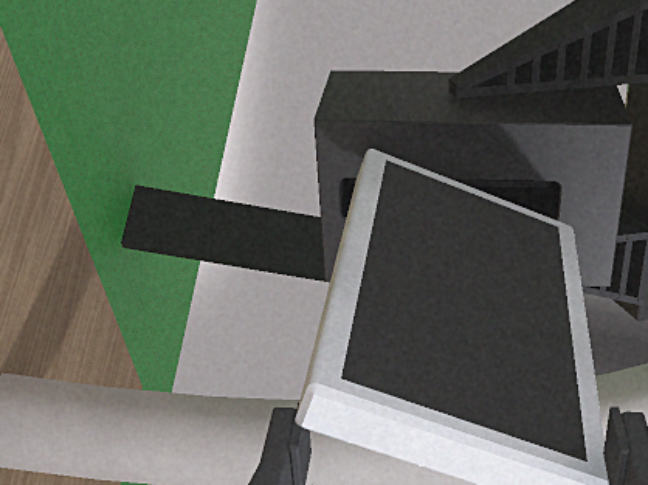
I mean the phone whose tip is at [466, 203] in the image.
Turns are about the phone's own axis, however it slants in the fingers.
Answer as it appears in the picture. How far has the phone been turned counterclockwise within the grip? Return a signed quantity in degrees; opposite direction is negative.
-21

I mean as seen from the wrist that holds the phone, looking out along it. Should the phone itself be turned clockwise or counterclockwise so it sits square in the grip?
Counterclockwise

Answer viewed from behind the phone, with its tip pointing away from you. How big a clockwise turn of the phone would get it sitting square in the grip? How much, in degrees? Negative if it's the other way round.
-21

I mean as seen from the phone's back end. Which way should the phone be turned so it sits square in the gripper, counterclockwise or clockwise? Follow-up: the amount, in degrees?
21° counterclockwise
